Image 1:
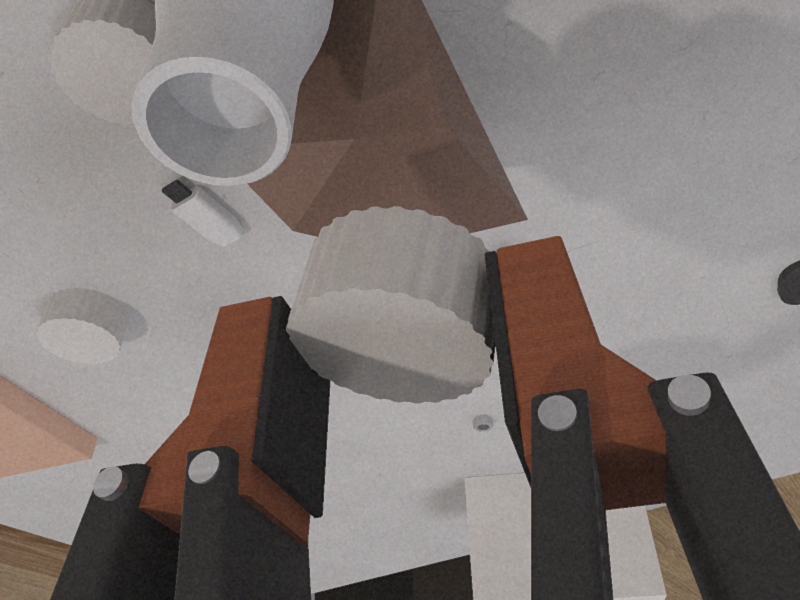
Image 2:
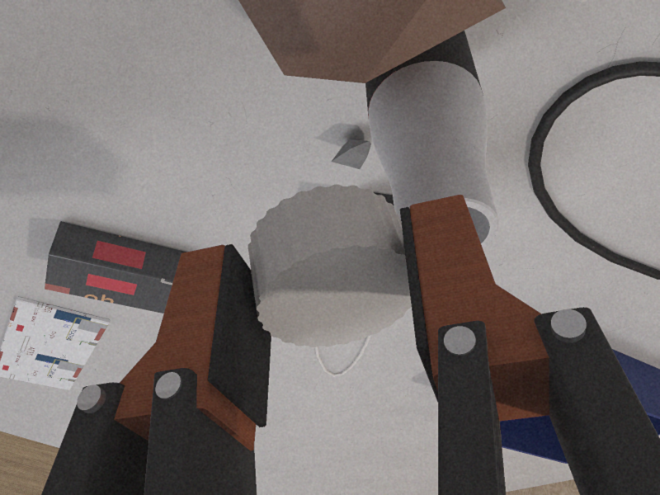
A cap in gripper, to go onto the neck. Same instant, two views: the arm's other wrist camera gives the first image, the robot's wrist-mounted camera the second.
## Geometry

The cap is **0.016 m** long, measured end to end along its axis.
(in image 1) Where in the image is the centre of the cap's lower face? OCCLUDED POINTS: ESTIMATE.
[405, 274]
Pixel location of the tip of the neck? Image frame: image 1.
[212, 128]
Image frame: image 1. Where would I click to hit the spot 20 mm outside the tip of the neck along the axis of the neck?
[191, 212]
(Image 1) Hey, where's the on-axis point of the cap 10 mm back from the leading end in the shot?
[395, 321]
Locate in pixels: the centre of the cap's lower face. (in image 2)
[325, 241]
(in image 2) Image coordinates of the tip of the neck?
[447, 233]
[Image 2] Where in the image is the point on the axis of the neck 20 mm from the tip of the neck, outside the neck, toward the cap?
[459, 297]
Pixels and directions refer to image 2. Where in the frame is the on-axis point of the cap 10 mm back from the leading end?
[334, 277]
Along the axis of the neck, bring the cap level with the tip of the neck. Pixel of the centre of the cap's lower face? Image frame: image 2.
[324, 185]
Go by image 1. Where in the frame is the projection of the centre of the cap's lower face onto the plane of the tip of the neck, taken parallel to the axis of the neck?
[403, 206]
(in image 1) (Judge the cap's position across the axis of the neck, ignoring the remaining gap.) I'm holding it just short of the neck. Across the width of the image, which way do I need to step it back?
To the left.
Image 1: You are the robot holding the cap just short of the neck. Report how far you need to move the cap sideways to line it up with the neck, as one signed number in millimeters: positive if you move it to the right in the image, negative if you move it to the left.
-34.8 mm
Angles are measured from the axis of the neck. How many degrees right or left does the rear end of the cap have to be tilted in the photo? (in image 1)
10° right.
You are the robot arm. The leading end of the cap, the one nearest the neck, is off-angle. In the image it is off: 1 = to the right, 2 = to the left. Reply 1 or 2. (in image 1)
1
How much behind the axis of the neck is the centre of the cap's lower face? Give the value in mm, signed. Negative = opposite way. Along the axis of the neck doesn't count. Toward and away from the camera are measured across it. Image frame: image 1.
12.4
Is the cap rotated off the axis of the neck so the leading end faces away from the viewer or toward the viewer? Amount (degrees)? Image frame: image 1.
5° toward
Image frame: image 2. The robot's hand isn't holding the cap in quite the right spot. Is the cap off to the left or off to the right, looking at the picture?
It's off to the left.
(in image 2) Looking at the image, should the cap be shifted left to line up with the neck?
No
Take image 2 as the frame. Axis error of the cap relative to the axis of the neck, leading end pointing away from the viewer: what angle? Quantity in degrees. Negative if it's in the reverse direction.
1
